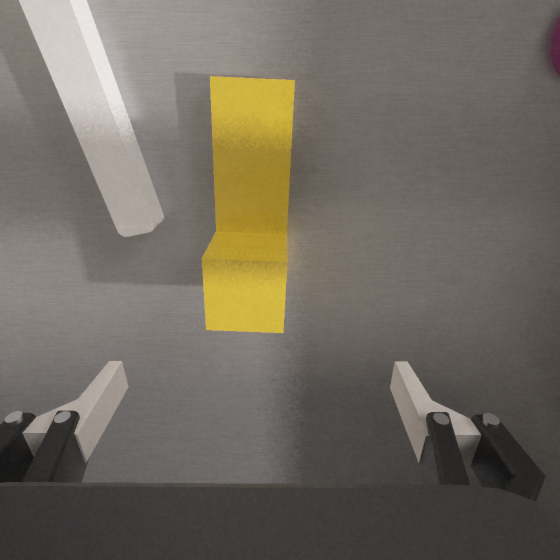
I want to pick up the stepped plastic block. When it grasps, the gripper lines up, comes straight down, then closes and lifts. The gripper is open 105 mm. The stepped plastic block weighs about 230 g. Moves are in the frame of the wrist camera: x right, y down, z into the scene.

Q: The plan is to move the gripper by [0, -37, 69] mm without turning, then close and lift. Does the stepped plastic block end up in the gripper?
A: No

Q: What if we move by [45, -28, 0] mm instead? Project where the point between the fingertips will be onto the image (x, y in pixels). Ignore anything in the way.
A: [373, 303]

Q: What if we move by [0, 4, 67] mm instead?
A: [265, 351]
